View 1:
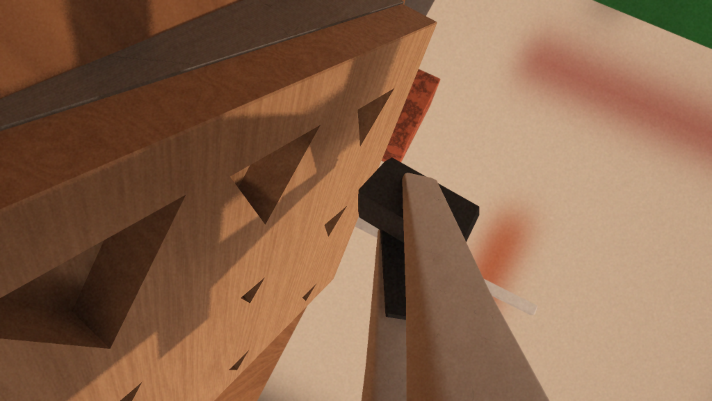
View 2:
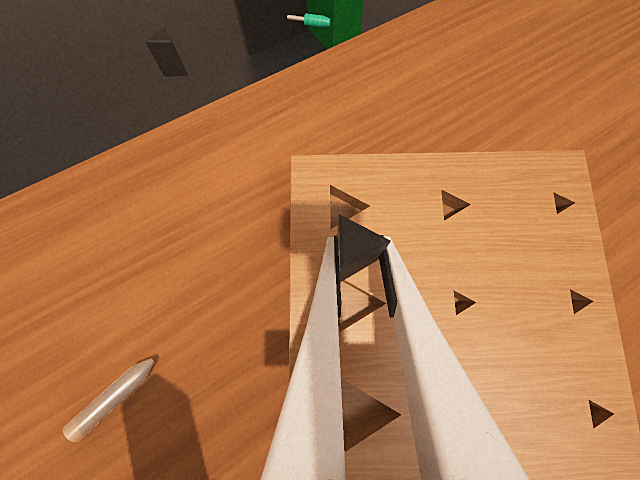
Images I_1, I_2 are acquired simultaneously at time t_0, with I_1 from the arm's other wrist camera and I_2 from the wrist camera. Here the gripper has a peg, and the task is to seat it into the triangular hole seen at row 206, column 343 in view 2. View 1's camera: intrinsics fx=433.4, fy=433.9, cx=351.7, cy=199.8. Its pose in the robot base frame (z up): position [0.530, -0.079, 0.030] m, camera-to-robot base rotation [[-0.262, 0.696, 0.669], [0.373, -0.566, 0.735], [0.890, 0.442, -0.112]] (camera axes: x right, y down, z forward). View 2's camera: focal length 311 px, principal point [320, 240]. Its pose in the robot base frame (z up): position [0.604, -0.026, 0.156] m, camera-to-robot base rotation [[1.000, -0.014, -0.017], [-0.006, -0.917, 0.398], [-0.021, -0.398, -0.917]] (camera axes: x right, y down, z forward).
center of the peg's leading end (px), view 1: [367, 187]
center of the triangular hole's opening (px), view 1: [371, 115]
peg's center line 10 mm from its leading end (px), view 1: [395, 203]
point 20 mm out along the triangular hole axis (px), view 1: [415, 143]
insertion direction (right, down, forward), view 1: [-0.79, -0.55, 0.26]
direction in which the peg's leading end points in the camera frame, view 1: [-0.84, -0.50, 0.19]
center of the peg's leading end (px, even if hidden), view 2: [350, 260]
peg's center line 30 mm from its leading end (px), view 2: [356, 242]
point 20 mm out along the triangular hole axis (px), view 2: [345, 194]
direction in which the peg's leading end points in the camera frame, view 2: [0.02, 0.29, 0.96]
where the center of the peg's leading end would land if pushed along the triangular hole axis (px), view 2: [347, 266]
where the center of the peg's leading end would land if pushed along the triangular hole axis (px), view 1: [315, 152]
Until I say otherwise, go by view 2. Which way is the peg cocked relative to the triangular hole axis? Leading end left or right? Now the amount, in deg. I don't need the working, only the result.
0 degrees
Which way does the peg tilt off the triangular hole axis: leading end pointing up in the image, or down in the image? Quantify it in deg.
down, 5 degrees
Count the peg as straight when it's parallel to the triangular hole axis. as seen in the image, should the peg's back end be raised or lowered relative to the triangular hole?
it should be lowered.
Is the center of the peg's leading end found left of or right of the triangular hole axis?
right
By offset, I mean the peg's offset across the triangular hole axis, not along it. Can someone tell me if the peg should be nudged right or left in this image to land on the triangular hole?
It should be nudged left.
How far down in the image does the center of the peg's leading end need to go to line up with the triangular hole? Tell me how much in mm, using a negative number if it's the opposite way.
-34
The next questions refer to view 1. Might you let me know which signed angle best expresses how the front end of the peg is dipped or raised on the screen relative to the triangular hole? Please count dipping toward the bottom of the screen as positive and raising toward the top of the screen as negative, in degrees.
+3°
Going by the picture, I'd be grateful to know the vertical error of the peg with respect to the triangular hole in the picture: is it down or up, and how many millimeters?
Down, 21 mm
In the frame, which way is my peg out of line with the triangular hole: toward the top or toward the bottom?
bottom
